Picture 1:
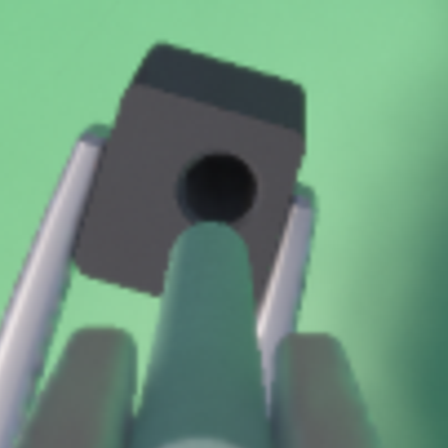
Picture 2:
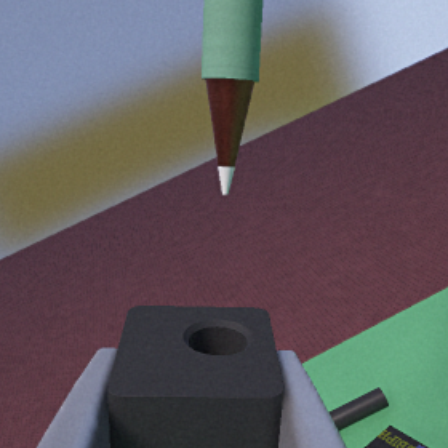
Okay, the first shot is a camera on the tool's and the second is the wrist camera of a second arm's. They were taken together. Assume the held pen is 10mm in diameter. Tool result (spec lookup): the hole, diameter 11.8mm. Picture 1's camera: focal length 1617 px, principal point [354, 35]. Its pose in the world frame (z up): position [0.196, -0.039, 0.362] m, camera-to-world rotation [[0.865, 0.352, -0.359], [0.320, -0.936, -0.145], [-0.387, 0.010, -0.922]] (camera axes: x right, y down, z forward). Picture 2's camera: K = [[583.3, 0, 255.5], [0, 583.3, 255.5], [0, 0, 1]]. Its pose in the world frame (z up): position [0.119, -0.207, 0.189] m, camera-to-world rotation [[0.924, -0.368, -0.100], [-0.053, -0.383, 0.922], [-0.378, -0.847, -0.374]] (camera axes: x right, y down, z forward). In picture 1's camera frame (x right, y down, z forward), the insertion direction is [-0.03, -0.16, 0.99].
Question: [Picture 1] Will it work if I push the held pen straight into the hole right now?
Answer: Not yet. Swing the held pen's tail end 9.6° farther from the camera, pivoting on its leading end. Then guide it straight in.
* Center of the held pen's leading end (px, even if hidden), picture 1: [210, 240]
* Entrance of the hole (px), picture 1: [219, 190]
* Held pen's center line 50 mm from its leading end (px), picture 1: [208, 300]
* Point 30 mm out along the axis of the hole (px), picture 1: [207, 245]
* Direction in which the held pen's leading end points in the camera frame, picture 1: [-0.08, 0.00, 1.00]
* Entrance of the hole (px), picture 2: [218, 336]
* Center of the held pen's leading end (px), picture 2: [225, 194]
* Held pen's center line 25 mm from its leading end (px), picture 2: [231, 48]
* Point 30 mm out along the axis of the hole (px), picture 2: [224, 191]
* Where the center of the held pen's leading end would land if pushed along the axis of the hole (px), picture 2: [219, 335]
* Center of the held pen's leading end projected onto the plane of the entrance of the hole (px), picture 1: [221, 187]
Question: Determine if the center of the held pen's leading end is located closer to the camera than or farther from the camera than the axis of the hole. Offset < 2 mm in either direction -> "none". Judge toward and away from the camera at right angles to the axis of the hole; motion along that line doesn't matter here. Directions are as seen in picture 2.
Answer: none
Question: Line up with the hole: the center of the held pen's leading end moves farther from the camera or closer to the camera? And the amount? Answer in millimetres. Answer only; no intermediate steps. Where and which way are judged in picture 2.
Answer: Closer, 0.6 mm
